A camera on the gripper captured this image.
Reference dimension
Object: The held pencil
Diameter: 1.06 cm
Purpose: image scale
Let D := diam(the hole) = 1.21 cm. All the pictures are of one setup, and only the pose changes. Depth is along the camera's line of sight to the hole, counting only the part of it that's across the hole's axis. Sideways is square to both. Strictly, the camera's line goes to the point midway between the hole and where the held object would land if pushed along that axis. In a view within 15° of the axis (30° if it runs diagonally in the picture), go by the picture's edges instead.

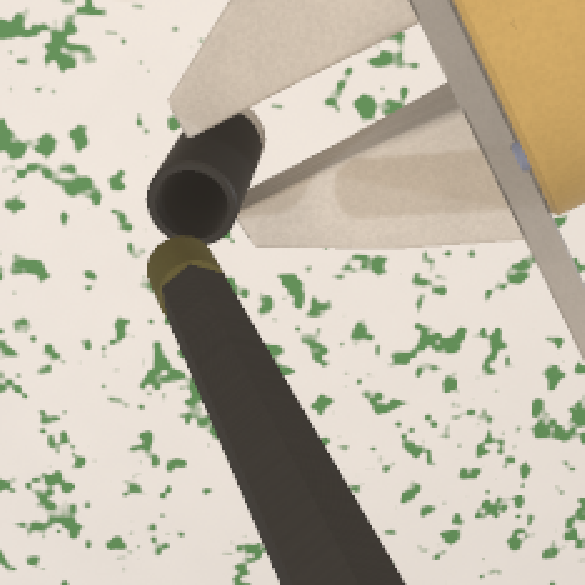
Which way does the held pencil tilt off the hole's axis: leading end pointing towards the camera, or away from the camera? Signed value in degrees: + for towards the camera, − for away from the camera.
-13
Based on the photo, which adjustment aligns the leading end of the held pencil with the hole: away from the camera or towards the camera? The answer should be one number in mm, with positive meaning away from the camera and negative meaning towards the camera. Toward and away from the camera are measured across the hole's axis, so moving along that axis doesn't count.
-4.4
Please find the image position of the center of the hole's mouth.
(192, 204)
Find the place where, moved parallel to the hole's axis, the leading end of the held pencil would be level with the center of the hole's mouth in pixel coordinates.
(195, 233)

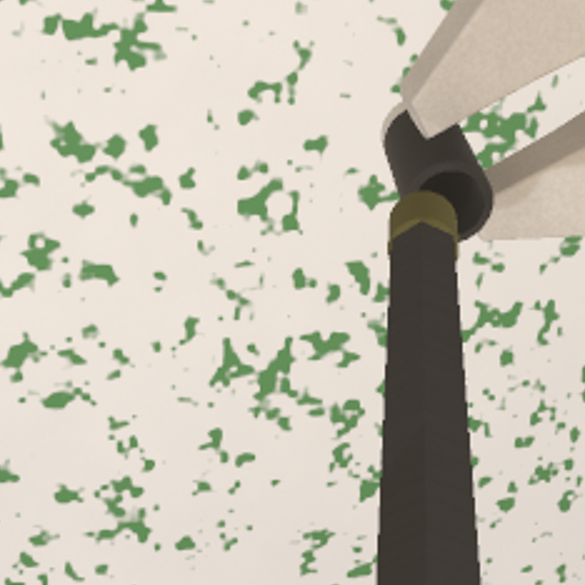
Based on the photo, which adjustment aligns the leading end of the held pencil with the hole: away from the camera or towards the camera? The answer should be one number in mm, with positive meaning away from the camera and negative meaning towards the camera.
4.1
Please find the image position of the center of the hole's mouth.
(449, 204)
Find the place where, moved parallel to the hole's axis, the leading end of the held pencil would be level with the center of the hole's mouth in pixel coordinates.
(413, 194)

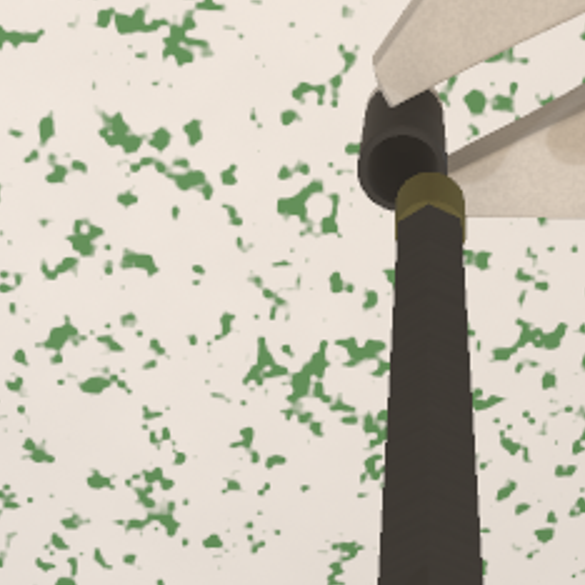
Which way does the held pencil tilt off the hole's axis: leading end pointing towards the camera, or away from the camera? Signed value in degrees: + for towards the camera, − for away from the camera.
5
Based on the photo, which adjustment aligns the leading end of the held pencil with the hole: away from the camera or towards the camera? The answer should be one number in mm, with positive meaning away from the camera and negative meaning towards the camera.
-0.8
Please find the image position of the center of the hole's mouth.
(402, 170)
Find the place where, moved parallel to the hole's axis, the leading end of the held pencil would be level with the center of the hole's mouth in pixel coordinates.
(429, 174)
